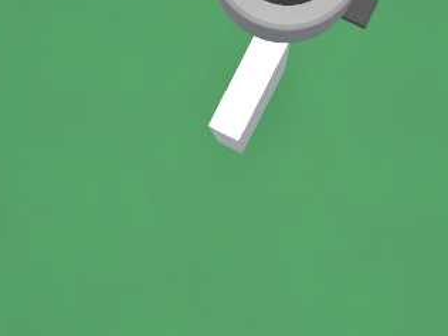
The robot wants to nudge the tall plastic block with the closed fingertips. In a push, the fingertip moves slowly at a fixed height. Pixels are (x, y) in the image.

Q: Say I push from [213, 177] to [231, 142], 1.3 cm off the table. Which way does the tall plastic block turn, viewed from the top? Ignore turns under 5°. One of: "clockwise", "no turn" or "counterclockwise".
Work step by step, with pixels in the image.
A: In the image, it goes mostly up.
The center of mass is at [250, 94]. Projected to the push's height, it's at [251, 103].
The push's line passes through the center of mass.
Pushing up, through the center of mass, slides it with almost no turn.
Answer: no turn
